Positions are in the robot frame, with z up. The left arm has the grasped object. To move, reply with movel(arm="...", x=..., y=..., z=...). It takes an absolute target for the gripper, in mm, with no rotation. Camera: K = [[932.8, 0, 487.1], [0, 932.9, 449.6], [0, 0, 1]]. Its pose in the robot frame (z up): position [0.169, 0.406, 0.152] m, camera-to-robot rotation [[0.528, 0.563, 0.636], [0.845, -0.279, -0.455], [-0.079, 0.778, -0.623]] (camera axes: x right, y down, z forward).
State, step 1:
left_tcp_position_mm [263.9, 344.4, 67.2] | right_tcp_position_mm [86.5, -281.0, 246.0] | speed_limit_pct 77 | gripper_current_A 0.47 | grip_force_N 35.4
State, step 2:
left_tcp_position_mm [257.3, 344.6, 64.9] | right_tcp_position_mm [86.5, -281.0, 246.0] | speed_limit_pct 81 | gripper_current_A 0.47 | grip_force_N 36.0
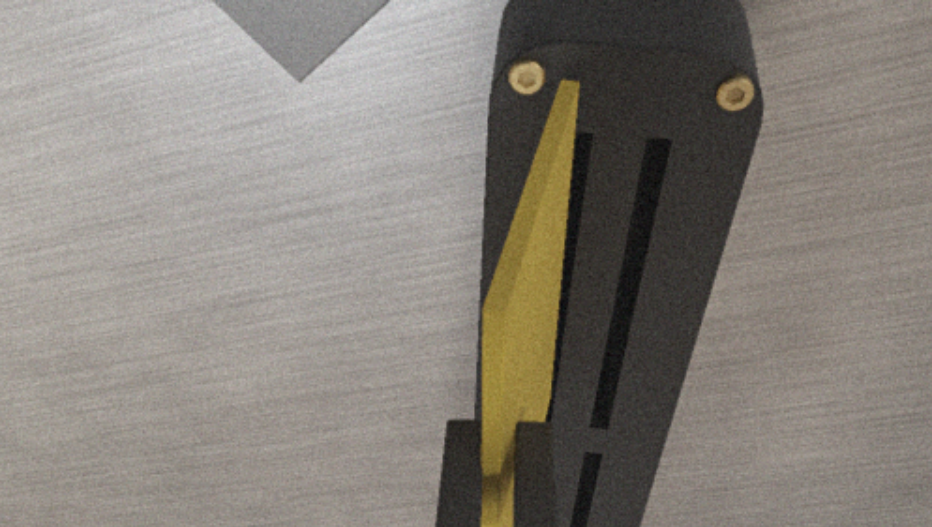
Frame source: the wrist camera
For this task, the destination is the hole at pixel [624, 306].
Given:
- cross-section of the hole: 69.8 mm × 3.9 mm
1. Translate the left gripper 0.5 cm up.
movel(arm="left", x=257.3, y=344.6, z=69.9)

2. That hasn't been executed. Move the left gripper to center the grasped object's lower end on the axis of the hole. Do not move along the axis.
movel(arm="left", x=273.1, y=350.3, z=64.9)
